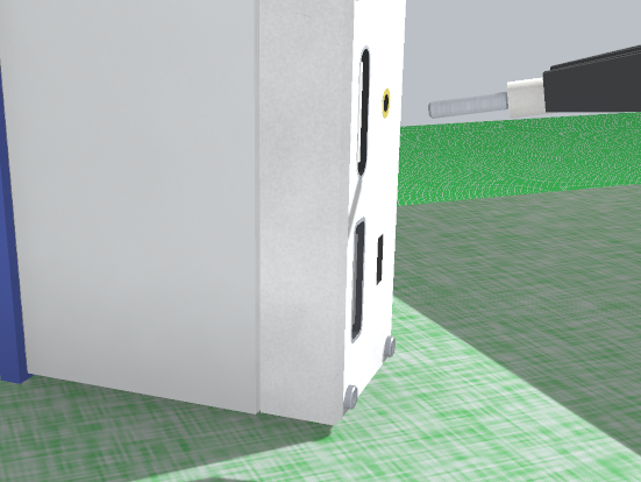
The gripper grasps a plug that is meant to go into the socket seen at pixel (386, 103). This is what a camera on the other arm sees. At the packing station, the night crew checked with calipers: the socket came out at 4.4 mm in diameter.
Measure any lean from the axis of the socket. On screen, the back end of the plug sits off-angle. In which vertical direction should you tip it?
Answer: Down
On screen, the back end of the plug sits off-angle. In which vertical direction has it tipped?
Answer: Up
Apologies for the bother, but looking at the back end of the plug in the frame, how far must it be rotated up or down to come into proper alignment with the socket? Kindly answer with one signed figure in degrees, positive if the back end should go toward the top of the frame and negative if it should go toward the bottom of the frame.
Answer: -10°
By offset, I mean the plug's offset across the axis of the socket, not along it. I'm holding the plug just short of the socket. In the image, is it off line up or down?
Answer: down
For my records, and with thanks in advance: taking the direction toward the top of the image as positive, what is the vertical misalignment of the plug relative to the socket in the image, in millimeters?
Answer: -1.1 mm
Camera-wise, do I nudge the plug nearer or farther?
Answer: farther
